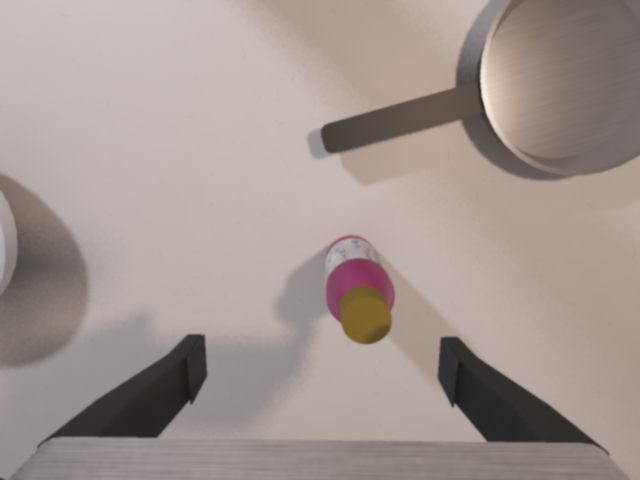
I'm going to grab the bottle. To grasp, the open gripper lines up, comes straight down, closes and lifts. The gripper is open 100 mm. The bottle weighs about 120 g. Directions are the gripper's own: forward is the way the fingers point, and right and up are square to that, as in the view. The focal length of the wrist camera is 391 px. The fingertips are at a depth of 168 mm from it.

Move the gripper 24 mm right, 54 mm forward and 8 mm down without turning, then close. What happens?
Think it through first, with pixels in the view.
Open fingertips: [277, 320] and [453, 322]
Their height above the table: 119 mm
Way in: clear.
The fingers overlap it by 7 mm from their tips.
Width at the pads: 27 mm
Once gripped, the pads press on it head-on.
Weight: about 120 g
Center of mass: [356, 280], 4 mm horizontally from the middle of where it's gripped
The pads can hold that.
Answer: It's held firmly, and lifts cleanly.

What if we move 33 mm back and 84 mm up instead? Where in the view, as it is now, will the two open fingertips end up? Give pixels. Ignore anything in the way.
[159, 156] and [489, 158]

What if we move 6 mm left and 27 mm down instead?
[195, 411] and [419, 413]

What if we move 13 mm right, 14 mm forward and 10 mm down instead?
[243, 361] and [456, 363]

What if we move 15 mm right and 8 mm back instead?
[235, 365] and [479, 367]
